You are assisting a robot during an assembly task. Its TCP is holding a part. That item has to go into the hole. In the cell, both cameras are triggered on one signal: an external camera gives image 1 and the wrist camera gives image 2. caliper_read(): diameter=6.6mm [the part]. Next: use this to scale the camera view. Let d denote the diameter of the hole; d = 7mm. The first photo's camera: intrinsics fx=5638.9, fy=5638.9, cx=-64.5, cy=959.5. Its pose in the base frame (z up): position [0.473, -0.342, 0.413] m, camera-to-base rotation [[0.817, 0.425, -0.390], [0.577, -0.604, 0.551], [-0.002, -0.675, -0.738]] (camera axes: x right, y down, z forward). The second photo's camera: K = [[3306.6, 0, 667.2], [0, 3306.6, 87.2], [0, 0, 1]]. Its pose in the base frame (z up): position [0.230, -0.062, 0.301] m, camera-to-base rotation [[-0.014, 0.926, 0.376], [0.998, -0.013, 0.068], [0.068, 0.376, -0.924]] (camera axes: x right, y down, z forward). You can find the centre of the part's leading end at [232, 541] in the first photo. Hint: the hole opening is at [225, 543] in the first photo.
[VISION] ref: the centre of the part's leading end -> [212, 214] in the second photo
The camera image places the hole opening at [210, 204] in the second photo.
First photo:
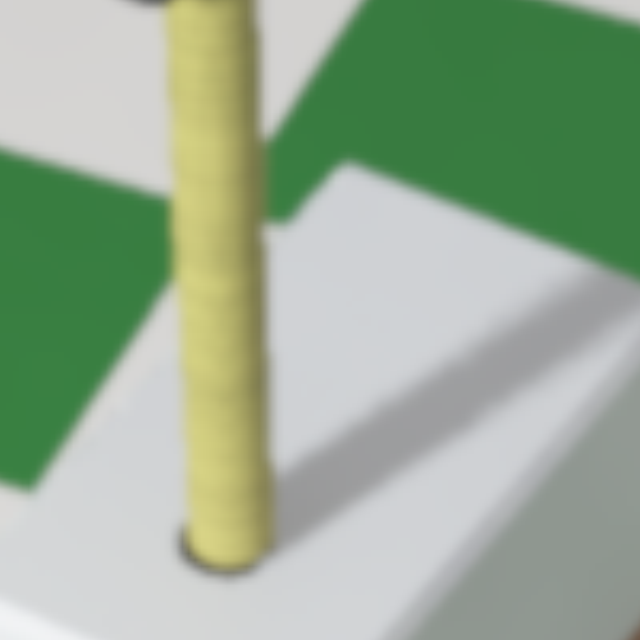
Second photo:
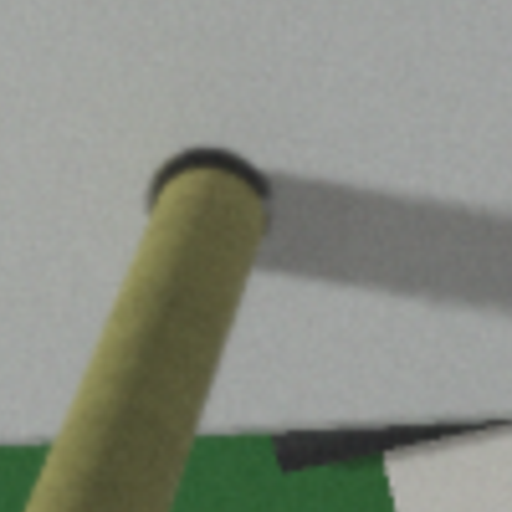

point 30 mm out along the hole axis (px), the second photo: [175, 443]
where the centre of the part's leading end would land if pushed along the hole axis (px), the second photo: [212, 212]
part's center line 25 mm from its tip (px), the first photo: [223, 305]
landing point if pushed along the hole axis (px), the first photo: [232, 545]
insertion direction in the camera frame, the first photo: [0.00, 0.67, 0.74]
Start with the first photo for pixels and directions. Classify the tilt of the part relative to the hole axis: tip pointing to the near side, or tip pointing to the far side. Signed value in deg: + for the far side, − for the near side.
4
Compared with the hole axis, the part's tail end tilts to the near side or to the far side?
near side
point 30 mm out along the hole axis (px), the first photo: [240, 238]
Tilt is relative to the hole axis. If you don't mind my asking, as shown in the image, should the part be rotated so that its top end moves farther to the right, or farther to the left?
Its top end should move 3° farther to the right.
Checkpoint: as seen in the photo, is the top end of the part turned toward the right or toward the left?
left
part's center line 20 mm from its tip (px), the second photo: [155, 362]
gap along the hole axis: 0.4 mm
